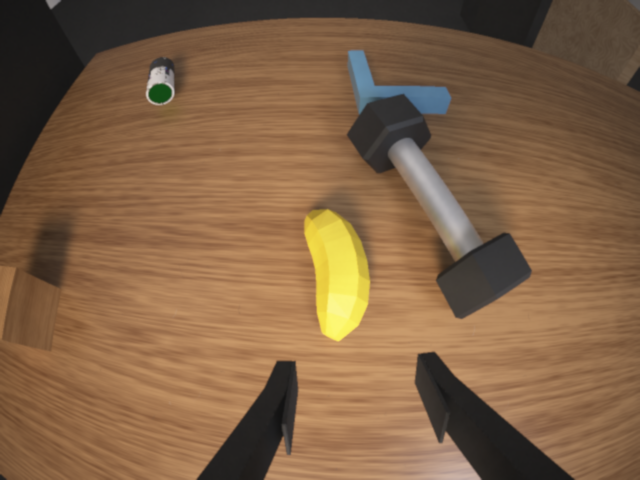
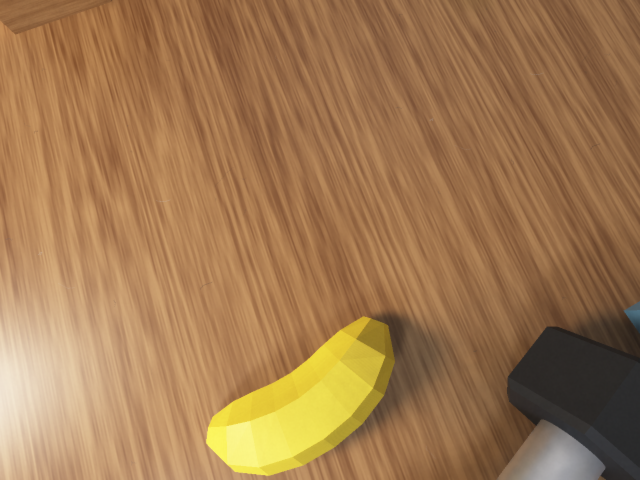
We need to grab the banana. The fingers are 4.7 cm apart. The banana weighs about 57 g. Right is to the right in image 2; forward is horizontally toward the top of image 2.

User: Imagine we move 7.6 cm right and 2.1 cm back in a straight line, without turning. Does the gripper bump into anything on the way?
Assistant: No.
